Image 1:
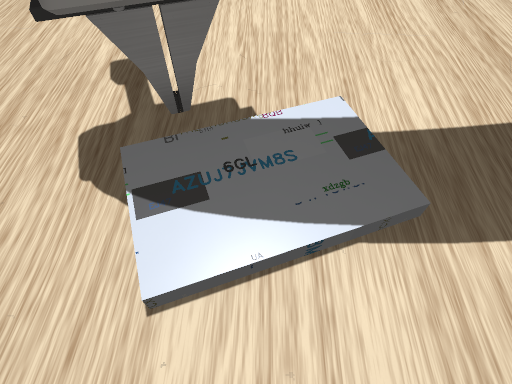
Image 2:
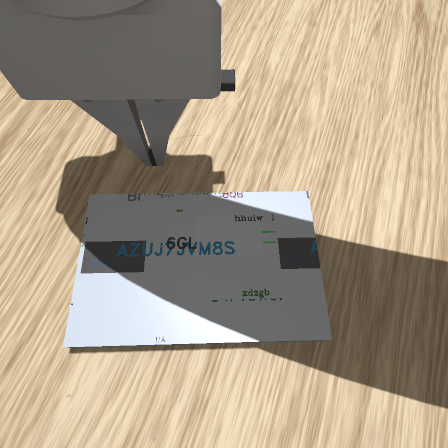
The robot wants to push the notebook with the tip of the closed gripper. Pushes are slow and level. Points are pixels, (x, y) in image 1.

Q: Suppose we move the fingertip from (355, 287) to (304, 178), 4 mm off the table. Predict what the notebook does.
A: It slides, and turns counterclockwise by about 15° (seen from above).
